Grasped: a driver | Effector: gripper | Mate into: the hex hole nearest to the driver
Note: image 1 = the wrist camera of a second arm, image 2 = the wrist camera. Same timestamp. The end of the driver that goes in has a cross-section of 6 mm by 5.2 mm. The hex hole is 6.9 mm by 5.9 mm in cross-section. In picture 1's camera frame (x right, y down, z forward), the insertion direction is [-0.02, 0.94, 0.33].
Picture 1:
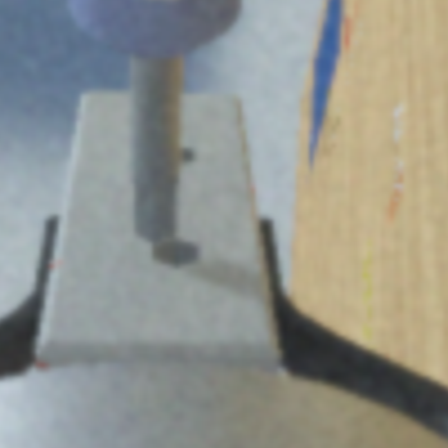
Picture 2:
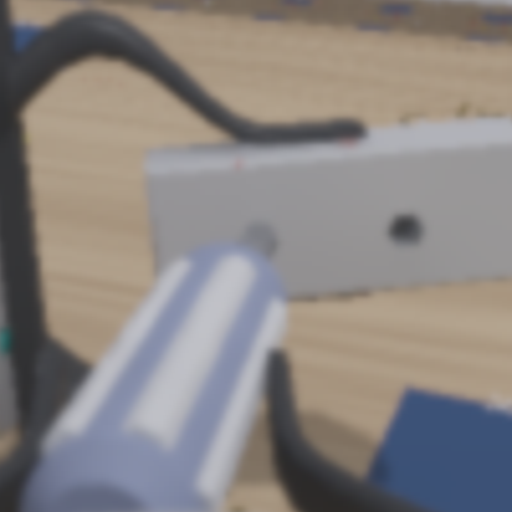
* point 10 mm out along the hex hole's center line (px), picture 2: (263, 261)
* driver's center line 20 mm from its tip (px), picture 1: (156, 99)
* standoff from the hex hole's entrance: 3.3 mm
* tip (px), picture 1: (155, 228)
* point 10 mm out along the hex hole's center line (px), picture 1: (177, 181)

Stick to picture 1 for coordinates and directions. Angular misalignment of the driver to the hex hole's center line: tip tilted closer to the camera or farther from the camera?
farther

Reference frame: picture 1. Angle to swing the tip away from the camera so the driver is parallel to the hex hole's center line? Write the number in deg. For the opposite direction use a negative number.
-13

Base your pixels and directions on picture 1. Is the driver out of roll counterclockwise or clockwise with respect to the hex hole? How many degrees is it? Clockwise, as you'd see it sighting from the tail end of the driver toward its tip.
Unclear from this view: probably between 22 degrees clockwise and 13 degrees counterclockwise. A closer look or another angle would help.
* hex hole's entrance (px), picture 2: (259, 243)
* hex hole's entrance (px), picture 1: (175, 252)
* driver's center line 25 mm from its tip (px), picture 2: (235, 284)
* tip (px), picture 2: (260, 235)
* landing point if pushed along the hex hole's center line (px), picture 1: (155, 251)
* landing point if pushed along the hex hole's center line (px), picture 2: (259, 230)

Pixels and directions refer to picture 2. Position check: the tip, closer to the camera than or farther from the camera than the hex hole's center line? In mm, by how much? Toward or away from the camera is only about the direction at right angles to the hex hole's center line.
2.4 mm closer

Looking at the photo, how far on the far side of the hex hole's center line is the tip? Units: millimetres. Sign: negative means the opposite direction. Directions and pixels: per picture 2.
-2.4

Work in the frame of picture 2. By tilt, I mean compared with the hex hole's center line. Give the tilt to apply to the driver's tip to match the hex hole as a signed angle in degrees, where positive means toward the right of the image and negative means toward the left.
-13°
